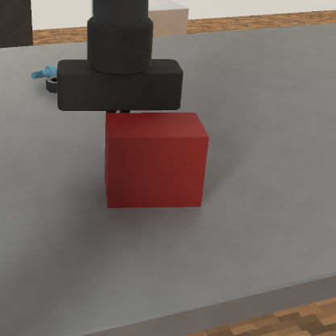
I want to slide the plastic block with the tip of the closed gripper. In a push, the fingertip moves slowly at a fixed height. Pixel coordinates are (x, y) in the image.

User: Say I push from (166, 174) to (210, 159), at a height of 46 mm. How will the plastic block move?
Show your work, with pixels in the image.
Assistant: In the image, it goes mostly right.
The center of mass is at (152, 159). Projected to the push's height, it's at (152, 153).
The push's line passes below the center of mass.
Pushing right, below the center of mass, turns it counterclockwise.
Answer: It slides, and turns counterclockwise by about 15° (seen from above).
